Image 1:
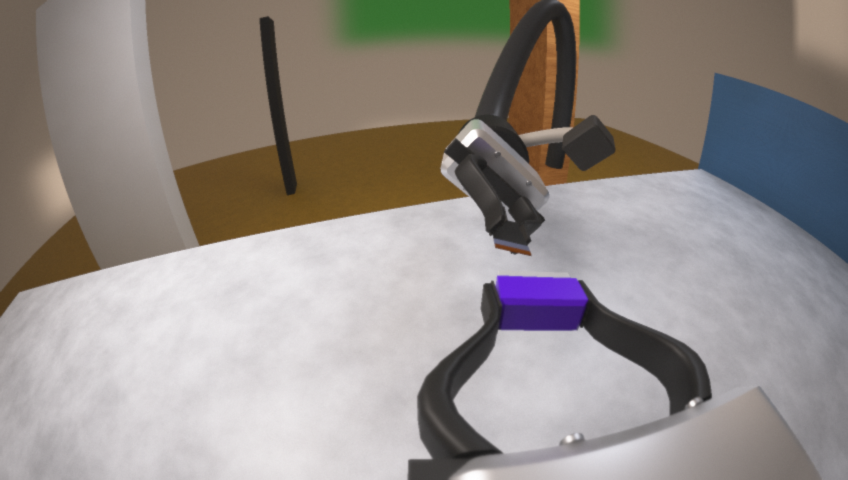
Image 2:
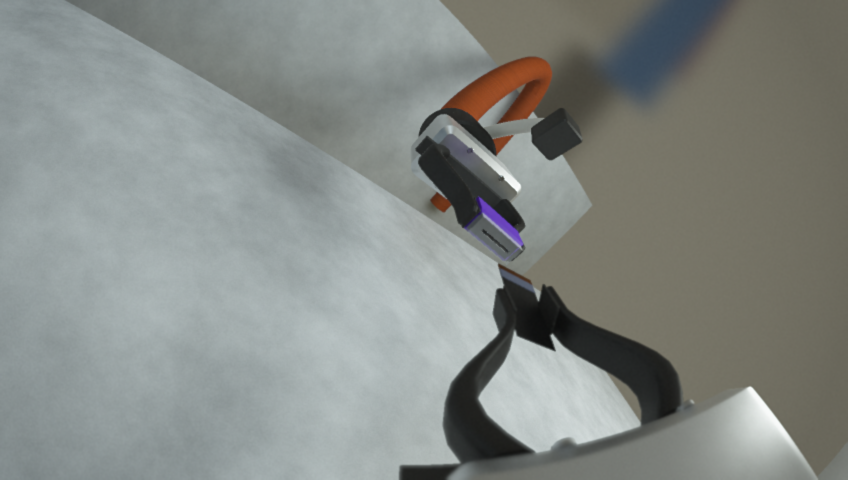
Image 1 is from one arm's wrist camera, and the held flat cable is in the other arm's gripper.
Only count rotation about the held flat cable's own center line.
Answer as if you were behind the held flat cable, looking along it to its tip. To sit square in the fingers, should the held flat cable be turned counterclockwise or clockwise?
counterclockwise
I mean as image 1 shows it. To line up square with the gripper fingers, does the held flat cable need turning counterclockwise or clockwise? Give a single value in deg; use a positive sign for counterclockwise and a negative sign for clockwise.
-28
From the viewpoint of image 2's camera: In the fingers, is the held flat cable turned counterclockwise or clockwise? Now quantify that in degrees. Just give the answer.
clockwise, 28 deg
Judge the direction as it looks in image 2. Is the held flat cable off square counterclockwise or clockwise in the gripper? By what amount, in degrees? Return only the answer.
clockwise, 28 deg
